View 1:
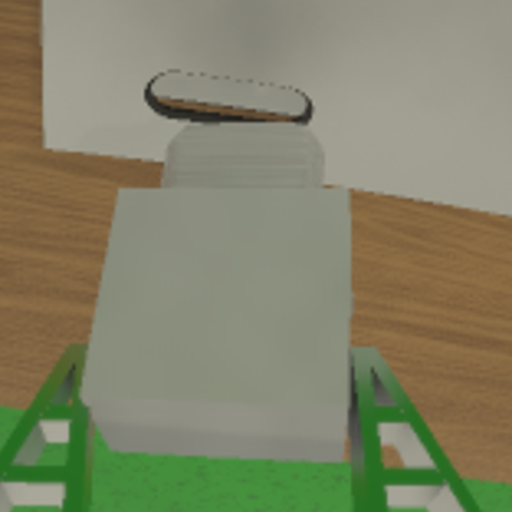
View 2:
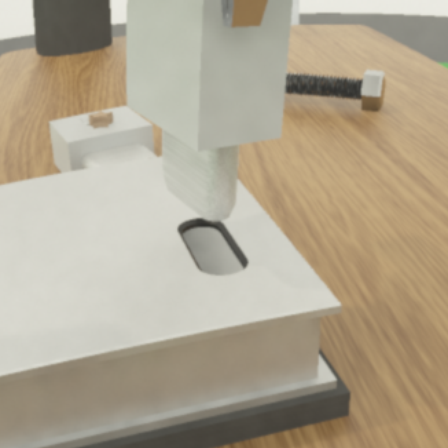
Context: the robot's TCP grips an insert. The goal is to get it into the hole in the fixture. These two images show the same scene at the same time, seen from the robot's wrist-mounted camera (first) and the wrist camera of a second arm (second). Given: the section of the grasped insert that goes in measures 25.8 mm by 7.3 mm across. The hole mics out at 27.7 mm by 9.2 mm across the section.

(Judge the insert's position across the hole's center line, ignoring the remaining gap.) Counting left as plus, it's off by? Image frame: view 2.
2.6 mm
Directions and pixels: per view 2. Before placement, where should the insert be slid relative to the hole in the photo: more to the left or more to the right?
It should be slid more to the right.
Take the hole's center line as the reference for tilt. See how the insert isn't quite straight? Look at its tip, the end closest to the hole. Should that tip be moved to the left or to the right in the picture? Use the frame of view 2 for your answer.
Right
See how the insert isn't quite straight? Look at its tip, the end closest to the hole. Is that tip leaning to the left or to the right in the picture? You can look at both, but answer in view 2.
Left
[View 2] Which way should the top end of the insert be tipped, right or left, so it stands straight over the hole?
It should be tipped left.
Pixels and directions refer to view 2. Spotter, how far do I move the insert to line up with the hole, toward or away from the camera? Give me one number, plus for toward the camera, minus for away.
+2.3 mm
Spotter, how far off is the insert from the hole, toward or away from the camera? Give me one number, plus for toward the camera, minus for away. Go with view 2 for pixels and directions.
-2.3 mm
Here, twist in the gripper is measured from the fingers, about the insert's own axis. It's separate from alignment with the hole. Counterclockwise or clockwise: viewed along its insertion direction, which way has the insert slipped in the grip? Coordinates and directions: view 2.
It has slipped counterclockwise in the grip.
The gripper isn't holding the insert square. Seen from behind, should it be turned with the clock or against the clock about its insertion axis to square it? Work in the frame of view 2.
It should be turned with the clock.
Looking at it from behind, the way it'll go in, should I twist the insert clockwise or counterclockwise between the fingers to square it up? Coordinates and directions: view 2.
clockwise
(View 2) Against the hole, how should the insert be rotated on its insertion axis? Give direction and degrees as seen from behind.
Clockwise 14.2°
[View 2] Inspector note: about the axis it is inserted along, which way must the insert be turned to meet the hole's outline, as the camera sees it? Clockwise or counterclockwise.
clockwise
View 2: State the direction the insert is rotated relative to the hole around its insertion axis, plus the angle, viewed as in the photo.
counterclockwise, 14.2°
